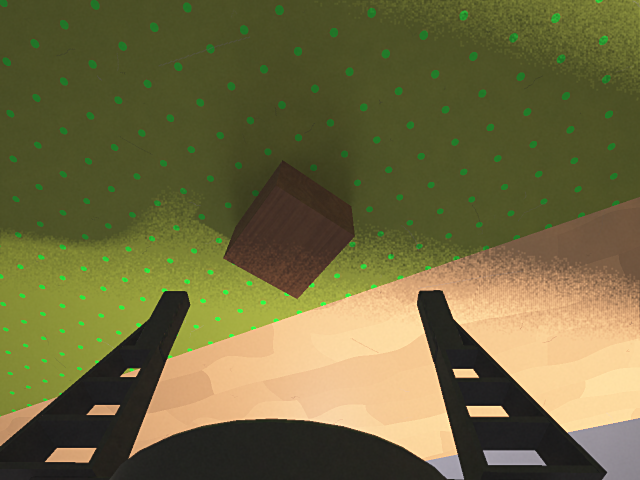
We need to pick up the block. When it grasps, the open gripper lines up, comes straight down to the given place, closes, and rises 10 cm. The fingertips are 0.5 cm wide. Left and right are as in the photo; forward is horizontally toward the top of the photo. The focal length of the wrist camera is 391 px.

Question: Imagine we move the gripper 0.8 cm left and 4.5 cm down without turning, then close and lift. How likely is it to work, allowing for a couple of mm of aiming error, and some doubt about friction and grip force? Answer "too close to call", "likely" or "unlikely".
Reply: likely

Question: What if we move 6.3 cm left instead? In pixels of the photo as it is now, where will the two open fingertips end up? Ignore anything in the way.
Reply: (29, 296) and (254, 296)

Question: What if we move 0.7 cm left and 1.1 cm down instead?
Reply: (180, 281) and (395, 280)

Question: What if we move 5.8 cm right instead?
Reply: (337, 299) and (568, 299)

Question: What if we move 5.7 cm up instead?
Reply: (125, 440) and (460, 441)

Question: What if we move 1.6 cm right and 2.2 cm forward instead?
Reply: (224, 250) and (472, 249)

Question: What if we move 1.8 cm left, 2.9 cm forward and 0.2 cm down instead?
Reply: (126, 230) and (376, 228)

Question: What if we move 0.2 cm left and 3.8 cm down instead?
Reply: (207, 245) and (396, 244)
